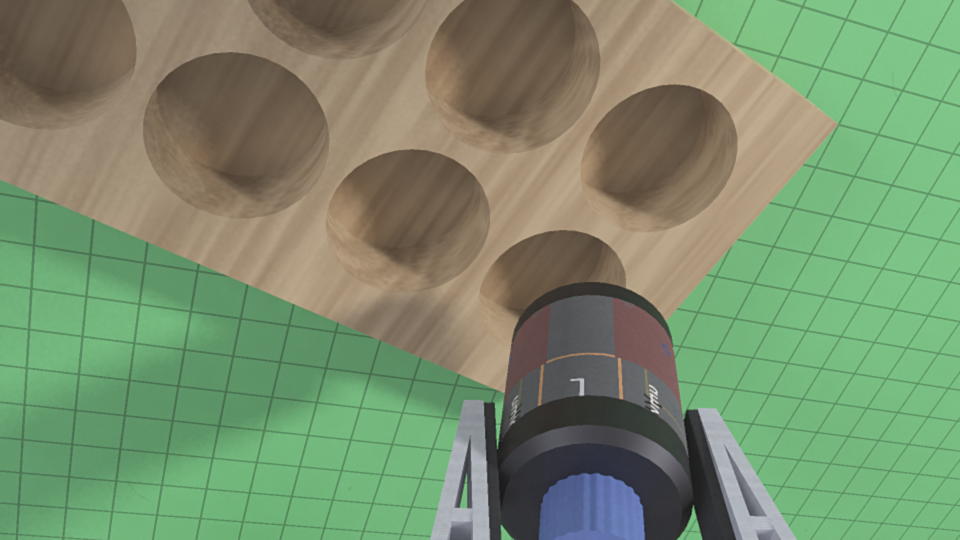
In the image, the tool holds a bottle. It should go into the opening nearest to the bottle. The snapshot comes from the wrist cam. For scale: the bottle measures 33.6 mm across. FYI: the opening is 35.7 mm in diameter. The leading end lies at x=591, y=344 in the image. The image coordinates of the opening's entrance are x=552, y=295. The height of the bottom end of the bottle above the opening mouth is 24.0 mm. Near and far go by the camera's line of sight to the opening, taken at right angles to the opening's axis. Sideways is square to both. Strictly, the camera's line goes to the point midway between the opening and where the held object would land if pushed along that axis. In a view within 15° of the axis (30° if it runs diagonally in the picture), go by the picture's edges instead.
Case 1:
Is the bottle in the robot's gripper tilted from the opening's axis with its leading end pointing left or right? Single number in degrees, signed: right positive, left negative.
14
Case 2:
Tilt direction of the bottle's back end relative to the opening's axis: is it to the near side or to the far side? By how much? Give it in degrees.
Near side, 7°
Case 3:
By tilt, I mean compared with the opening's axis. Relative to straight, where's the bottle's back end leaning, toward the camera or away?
It's leaning toward the camera.
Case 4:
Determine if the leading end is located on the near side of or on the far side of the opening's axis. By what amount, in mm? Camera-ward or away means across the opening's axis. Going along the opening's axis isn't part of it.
Near side, 2 mm
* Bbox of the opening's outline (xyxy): [478, 230, 626, 355]
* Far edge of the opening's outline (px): x=575, y=348
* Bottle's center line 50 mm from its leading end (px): x=591, y=523
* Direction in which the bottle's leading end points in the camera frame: [0.11, -0.51, 0.85]
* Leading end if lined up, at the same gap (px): x=579, y=358
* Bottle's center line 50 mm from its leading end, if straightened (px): x=672, y=528
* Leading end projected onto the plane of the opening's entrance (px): x=563, y=282
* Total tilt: 16°
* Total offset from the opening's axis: 4 mm
